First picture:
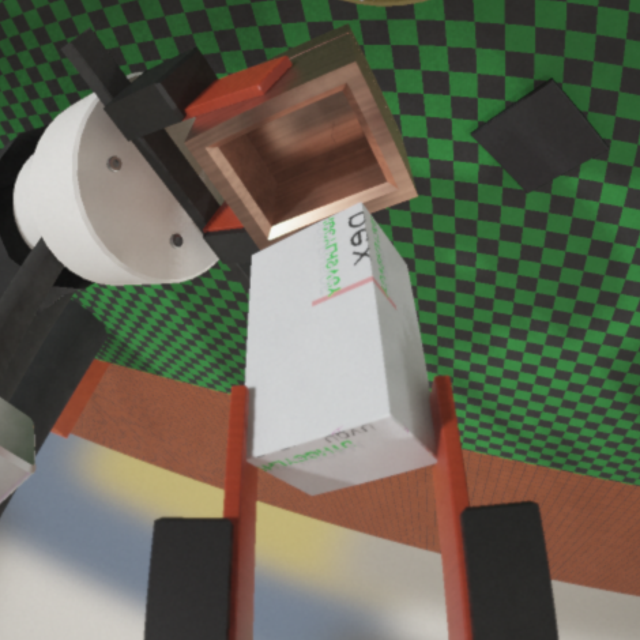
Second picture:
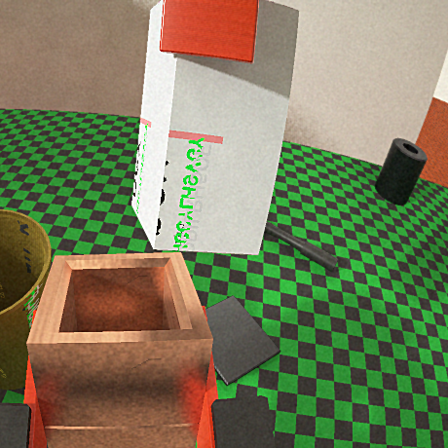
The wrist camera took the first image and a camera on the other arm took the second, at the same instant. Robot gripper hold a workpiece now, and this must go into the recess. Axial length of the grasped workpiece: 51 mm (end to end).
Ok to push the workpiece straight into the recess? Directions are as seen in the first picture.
Not yet. Tilt the workpiece's back end 3 degrees to the left and 6 degrees nearer to the camera, pivoting on its leading end. Roll it 6 degrees clockwise, as seen from its back end. Shift the workpiece 7 mm to the left and 16 mm nearer to the camera. Then push it straight in.
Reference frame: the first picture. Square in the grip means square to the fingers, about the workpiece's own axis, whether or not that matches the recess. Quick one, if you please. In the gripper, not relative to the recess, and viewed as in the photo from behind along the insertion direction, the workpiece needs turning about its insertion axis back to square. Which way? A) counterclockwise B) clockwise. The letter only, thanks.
B
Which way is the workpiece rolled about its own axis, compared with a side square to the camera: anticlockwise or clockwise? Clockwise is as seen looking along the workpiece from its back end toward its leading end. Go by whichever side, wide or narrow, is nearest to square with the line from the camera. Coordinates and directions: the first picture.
Anticlockwise
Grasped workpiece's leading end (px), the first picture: (330, 258)
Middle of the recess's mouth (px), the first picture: (304, 167)
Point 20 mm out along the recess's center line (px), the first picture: (301, 212)
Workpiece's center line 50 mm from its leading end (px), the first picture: (344, 454)
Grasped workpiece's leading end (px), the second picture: (188, 227)
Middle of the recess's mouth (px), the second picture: (118, 289)
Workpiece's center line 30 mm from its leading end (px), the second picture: (207, 99)
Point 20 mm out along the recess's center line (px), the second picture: (116, 213)
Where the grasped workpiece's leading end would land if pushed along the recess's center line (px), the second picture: (185, 289)
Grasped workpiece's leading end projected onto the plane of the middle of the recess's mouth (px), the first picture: (330, 219)
